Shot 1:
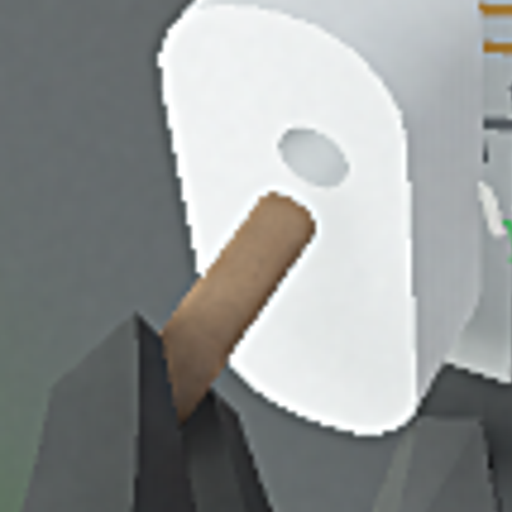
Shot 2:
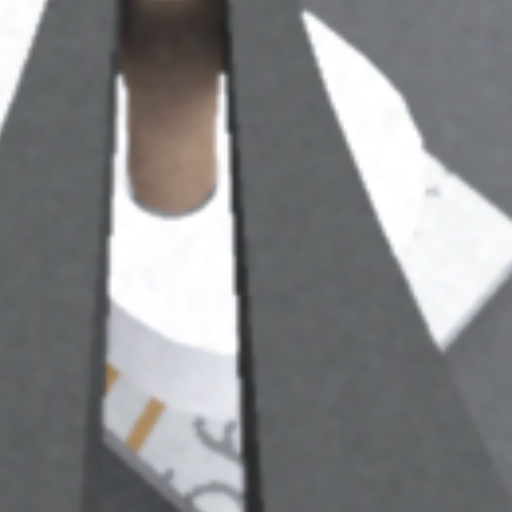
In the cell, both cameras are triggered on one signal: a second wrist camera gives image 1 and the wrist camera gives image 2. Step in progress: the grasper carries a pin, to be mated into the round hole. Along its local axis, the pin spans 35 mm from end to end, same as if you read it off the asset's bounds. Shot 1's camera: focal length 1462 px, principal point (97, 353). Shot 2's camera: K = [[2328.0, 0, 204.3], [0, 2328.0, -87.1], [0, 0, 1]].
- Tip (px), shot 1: (286, 218)
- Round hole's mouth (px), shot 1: (313, 157)
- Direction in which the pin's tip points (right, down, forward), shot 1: [0.53, -0.70, 0.47]
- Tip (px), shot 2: (171, 169)
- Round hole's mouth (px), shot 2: (171, 172)
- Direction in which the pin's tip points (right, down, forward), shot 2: [-0.01, 0.47, 0.88]
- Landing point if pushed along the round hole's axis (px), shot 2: (171, 224)
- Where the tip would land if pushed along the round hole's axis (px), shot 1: (339, 143)

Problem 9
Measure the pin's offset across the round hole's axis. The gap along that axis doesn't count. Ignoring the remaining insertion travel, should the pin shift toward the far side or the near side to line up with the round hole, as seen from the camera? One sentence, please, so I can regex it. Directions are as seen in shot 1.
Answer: It should shift toward the far side.

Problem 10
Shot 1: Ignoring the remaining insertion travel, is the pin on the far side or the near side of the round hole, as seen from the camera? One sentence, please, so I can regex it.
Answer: It is on the near side.

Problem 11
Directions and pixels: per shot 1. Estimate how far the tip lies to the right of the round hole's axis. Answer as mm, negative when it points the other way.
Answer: 1.3

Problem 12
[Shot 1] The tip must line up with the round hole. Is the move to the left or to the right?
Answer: Left
